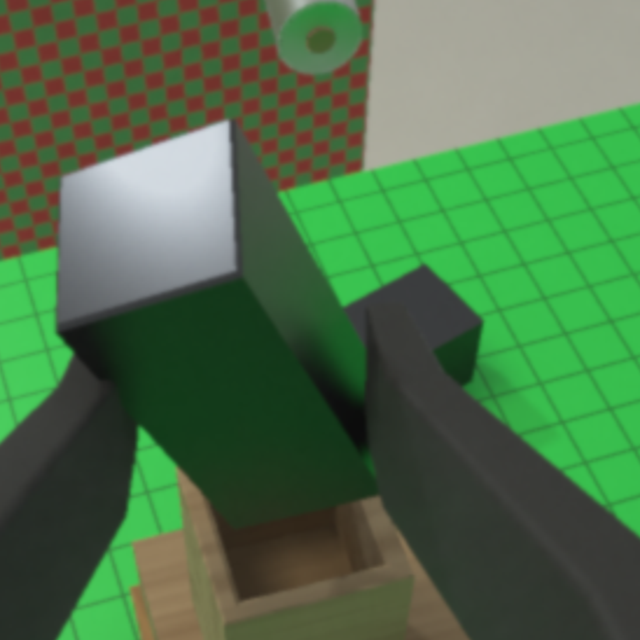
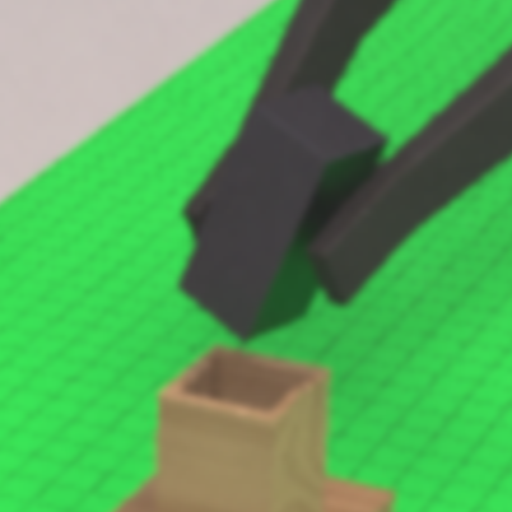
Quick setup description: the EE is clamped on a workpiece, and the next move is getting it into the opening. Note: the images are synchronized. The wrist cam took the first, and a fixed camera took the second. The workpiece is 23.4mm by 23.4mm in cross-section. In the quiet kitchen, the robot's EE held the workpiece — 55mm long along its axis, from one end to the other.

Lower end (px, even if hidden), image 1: (305, 445)
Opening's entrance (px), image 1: (291, 519)
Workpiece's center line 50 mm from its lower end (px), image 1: (161, 245)
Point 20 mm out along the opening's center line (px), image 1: (292, 447)
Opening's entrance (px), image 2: (243, 380)
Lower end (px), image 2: (239, 304)
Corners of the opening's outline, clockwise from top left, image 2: (177, 390), (221, 352), (310, 371), (267, 410)
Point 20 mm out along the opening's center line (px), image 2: (245, 307)
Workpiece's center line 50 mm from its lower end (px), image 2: (315, 136)
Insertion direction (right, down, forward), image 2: [0.08, 0.87, 0.49]
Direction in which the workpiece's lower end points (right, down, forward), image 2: [-0.21, 0.72, 0.67]
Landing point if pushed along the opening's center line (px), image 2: (237, 378)
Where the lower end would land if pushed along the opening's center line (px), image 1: (303, 518)
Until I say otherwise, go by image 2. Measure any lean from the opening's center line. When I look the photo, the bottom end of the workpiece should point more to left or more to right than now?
right
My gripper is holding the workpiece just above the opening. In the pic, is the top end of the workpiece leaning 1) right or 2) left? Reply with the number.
1
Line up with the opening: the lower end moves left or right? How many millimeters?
Right, 2 mm
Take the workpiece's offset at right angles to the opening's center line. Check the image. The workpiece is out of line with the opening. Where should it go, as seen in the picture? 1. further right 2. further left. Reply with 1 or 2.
1
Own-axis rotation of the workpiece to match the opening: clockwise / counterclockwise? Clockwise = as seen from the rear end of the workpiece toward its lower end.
Counterclockwise
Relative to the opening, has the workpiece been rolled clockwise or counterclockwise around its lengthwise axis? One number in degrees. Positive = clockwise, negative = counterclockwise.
14
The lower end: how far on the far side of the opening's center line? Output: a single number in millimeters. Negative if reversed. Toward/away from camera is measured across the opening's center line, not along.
1
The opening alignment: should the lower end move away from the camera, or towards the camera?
Towards
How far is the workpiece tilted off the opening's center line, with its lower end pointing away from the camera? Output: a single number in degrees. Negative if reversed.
10
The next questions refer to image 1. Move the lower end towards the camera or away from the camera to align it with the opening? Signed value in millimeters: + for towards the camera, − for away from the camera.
0
